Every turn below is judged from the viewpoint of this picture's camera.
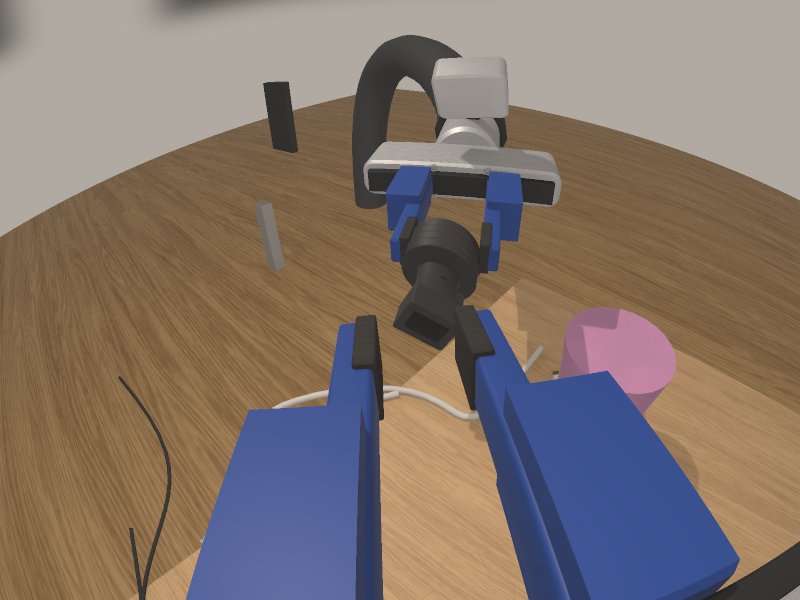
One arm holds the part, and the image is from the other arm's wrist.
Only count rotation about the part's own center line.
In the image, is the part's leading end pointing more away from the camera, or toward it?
Toward
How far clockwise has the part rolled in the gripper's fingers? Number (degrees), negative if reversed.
+29
